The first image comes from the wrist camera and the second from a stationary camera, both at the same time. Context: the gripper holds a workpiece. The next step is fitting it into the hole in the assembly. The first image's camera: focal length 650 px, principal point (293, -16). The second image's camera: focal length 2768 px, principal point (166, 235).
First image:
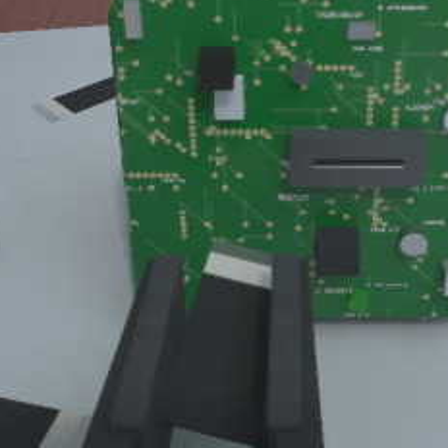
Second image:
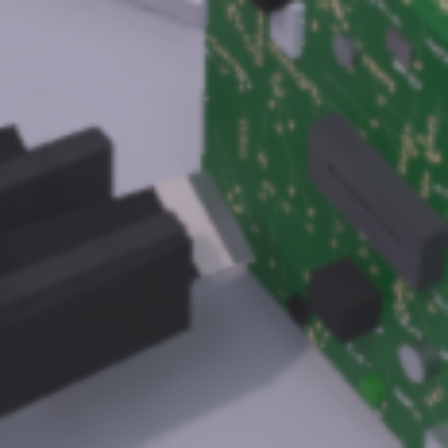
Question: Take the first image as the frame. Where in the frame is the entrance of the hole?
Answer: (357, 163)
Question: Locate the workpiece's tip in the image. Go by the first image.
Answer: (256, 251)
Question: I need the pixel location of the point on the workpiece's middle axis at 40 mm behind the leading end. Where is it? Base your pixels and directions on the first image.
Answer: (216, 418)
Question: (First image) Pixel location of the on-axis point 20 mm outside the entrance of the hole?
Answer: (367, 220)
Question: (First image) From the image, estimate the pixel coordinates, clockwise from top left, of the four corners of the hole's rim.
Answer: (313, 160), (402, 160), (402, 166), (313, 166)
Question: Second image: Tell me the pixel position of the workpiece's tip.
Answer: (230, 214)
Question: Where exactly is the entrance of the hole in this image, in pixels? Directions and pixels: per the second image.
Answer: (363, 205)
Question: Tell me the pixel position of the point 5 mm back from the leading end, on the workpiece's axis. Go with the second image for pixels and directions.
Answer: (204, 222)
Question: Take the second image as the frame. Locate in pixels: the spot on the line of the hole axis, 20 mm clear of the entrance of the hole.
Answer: (257, 250)
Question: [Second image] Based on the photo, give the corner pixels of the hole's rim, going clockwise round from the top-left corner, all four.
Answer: (327, 164), (399, 240), (399, 248), (327, 171)
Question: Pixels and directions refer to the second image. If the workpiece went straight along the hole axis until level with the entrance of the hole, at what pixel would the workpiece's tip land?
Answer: (279, 194)
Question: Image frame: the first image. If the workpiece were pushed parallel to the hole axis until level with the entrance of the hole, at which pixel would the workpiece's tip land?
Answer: (258, 222)
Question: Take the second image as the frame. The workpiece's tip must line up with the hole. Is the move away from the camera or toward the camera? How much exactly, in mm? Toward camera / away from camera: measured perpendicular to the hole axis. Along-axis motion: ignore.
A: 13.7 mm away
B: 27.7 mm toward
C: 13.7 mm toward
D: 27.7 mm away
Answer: B
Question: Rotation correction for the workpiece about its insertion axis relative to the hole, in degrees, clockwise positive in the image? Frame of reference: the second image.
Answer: -12
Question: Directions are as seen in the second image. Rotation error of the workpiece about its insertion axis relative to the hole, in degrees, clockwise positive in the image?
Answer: +12
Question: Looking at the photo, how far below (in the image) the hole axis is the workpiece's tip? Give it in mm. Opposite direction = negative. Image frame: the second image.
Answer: -7.1
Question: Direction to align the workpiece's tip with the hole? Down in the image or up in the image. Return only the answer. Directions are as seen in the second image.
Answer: Down
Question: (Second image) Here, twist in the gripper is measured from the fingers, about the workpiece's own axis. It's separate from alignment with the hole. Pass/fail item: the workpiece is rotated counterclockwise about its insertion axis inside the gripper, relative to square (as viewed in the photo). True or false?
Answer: False
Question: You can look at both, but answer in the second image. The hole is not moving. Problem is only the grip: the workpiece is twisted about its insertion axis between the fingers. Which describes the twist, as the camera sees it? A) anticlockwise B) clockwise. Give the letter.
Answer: B
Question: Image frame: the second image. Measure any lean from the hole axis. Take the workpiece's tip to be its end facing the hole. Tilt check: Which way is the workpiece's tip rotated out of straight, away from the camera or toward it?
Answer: The tip is rotated 4° toward the camera.
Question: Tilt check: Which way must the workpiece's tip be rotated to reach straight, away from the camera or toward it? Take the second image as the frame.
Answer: The tip must be rotated 4° away from the camera.
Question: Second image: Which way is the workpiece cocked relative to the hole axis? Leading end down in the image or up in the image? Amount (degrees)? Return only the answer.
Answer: Down, 5 deg
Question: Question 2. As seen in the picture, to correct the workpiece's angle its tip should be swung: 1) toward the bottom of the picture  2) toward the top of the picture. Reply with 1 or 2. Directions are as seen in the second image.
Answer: 2
